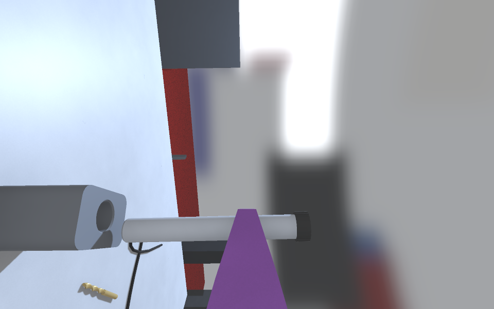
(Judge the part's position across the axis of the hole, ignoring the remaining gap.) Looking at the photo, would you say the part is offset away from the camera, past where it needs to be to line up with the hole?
Yes

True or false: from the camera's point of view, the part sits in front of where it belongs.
False

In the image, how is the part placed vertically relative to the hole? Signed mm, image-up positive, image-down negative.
-7.7 mm
